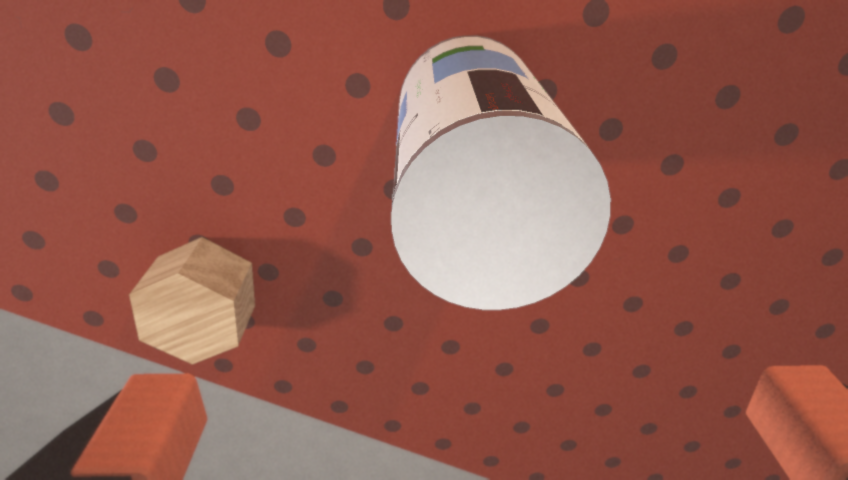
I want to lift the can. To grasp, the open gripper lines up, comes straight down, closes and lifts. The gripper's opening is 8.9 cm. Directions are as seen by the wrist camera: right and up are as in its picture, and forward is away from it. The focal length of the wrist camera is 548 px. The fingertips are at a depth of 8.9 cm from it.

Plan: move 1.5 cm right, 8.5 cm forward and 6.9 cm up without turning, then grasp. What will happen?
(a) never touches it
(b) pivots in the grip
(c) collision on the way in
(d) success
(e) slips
e

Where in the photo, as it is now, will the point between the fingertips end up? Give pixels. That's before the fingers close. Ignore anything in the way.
[498, 100]

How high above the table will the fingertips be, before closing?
9.5 cm

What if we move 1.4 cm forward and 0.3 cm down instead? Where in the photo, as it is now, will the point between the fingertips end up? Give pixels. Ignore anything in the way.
[472, 390]

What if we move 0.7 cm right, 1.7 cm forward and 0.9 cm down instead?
[509, 418]

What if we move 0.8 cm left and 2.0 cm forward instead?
[430, 366]

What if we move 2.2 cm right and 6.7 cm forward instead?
[532, 327]

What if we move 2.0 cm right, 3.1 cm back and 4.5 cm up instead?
[702, 50]
